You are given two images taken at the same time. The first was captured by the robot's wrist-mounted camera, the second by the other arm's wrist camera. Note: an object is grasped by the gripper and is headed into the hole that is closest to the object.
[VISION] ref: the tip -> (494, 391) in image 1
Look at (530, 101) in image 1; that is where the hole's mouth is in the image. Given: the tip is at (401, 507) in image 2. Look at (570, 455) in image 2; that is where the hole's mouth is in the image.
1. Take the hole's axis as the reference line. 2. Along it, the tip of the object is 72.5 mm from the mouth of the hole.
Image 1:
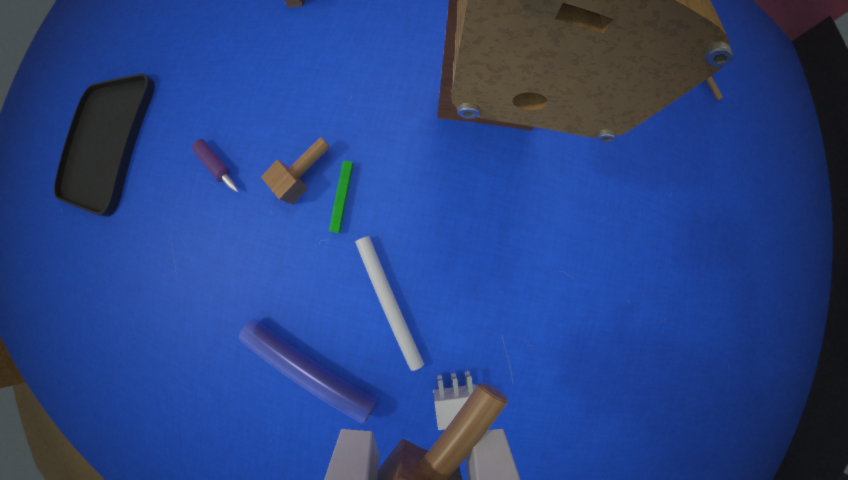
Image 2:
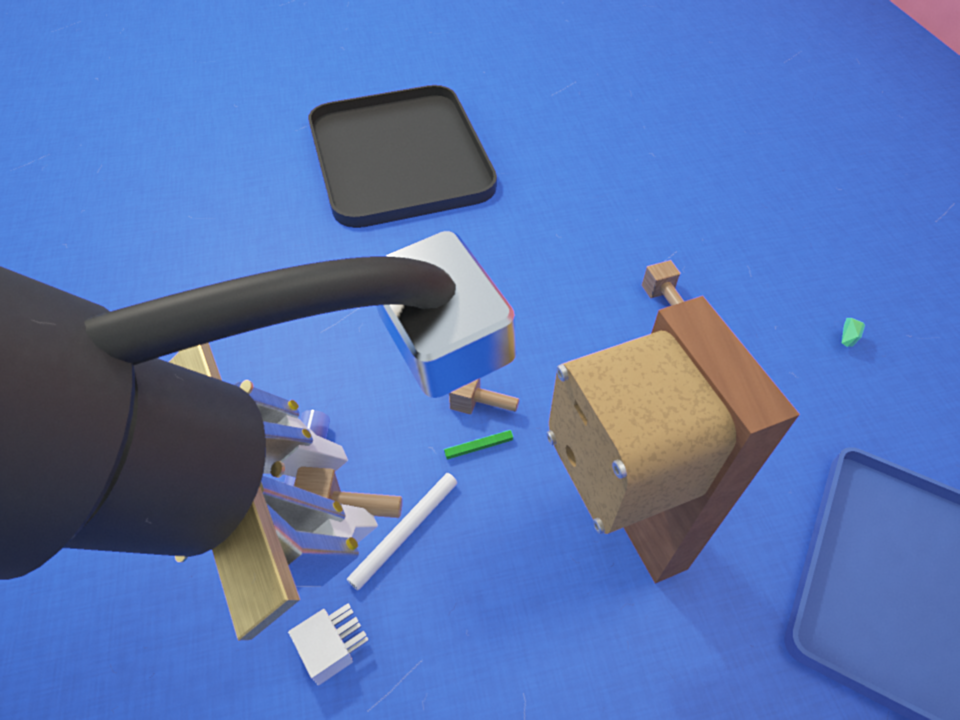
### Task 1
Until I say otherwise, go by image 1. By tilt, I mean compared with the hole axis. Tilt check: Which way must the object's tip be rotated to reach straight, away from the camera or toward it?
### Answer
The tip must be rotated 10° toward the camera.

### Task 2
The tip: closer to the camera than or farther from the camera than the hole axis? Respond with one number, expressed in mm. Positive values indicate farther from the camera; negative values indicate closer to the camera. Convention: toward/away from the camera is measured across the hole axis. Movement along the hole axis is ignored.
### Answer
-2

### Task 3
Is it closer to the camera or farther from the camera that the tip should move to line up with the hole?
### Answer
Farther

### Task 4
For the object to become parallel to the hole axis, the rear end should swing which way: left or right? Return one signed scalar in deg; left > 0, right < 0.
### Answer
-24

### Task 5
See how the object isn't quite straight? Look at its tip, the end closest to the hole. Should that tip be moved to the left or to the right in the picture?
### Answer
Left
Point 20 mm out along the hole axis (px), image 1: (530, 173)
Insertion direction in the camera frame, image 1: [0.10, -0.99, 0.09]
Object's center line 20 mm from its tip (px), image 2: (350, 503)
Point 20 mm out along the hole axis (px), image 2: (526, 472)
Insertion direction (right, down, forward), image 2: [0.93, -0.30, 0.22]
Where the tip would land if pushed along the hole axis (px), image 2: (566, 446)
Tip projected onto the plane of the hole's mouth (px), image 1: (516, 97)

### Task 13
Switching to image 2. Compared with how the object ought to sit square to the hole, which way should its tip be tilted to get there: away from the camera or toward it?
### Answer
Away from the camera

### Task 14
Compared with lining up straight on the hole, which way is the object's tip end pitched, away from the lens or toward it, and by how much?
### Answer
Toward the lens, 10°
